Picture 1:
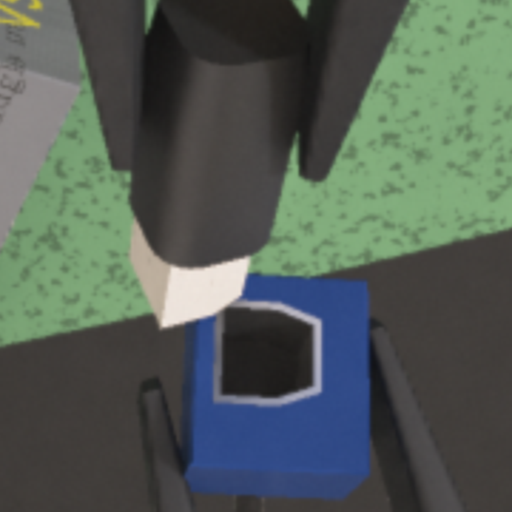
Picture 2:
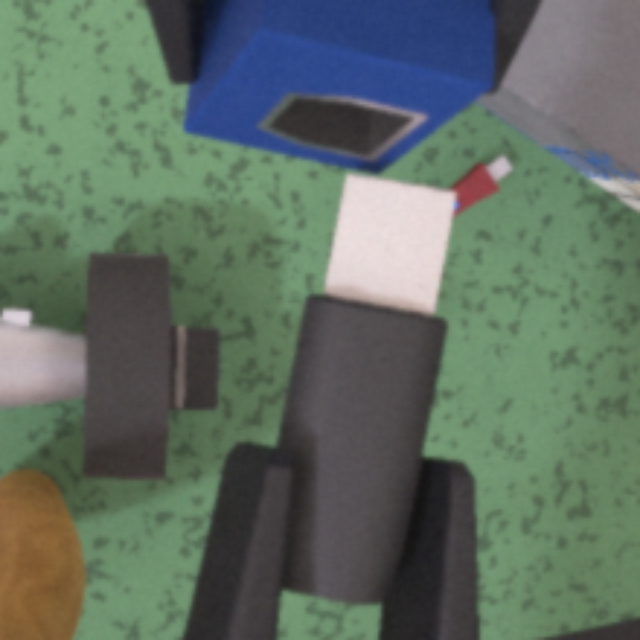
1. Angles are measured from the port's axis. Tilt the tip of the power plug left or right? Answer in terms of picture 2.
Left

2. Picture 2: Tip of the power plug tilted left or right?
Right

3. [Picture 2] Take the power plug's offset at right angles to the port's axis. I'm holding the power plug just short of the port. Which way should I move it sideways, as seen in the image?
Left.

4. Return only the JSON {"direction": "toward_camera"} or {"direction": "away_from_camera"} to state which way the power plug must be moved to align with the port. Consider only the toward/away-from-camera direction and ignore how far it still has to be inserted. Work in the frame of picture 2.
{"direction": "toward_camera"}

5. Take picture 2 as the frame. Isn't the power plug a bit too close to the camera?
No

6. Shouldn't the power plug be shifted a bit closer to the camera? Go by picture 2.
Yes

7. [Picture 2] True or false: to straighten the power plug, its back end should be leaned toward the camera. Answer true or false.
true
